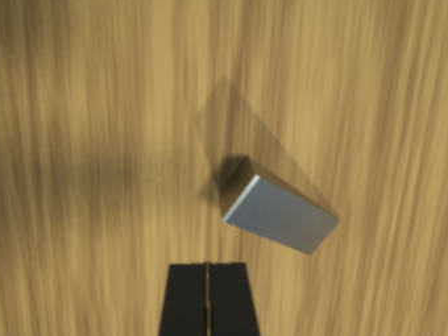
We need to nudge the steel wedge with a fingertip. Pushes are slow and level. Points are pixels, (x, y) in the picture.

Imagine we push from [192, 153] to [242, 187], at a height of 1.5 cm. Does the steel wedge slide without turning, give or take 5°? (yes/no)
yes
